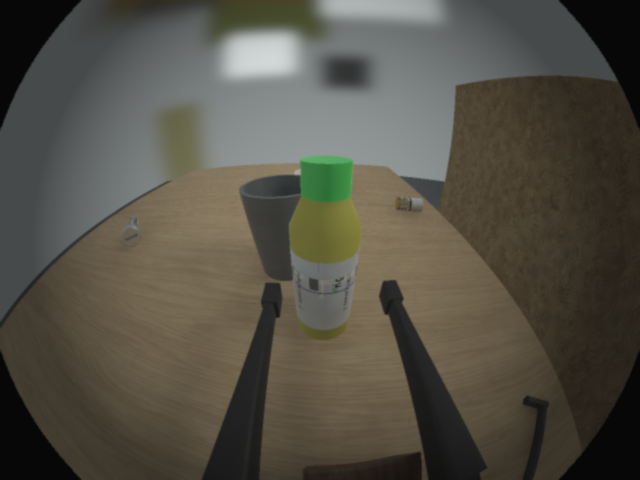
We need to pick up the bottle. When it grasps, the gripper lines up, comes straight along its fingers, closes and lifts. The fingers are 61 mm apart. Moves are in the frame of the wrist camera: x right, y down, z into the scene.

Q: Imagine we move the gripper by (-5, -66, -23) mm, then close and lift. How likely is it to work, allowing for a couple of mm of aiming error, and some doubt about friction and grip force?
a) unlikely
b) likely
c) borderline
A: c

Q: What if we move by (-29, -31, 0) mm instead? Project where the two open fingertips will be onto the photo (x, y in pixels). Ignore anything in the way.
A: (235, 239) and (333, 239)

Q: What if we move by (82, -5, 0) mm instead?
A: (411, 280) and (478, 274)

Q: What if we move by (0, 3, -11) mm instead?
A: (278, 300) and (385, 297)

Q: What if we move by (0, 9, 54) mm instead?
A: (293, 286) and (362, 284)
